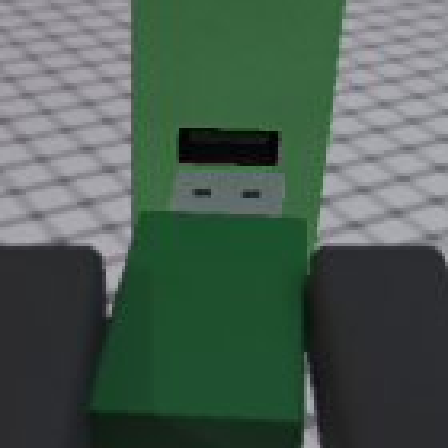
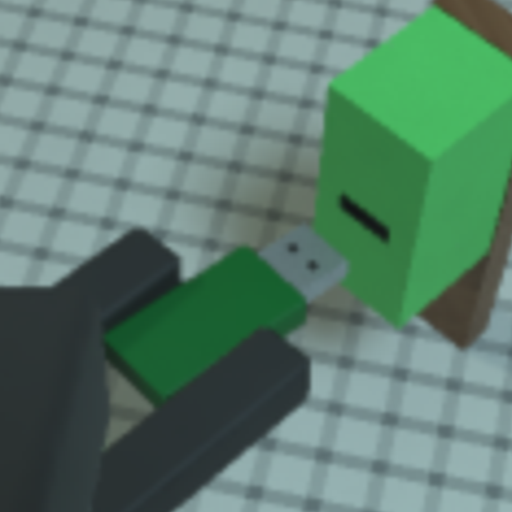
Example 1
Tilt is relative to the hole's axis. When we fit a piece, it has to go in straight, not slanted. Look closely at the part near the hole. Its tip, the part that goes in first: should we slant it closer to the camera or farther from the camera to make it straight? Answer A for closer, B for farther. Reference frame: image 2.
B
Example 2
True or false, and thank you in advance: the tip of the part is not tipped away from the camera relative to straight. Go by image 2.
True
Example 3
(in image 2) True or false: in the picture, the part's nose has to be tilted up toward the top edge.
True
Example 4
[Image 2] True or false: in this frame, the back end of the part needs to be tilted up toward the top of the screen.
False
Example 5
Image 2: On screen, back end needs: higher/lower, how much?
Lower, 4°
